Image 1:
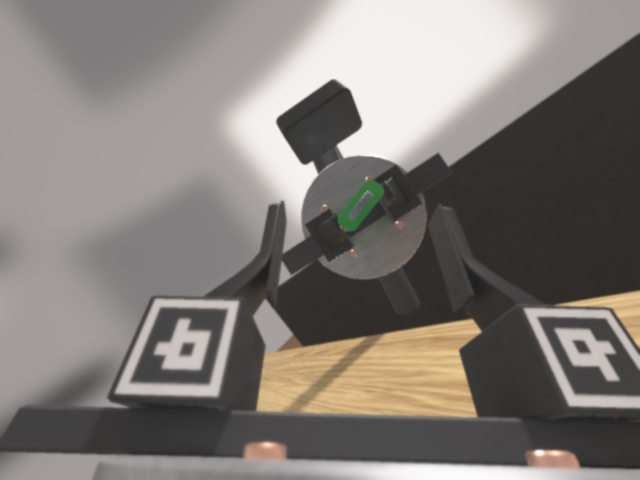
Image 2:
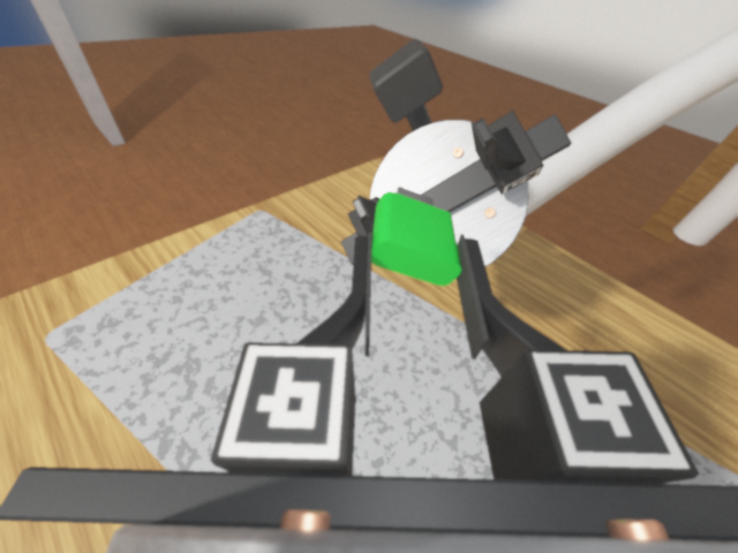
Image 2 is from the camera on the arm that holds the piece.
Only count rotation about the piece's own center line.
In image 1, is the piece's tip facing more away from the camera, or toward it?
toward
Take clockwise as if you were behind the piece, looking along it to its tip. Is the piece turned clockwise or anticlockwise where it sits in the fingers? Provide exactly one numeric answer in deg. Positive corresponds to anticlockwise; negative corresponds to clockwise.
-19
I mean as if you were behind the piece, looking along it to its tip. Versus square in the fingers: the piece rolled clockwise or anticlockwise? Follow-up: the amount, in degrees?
clockwise, 19 deg
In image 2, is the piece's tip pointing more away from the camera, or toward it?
away
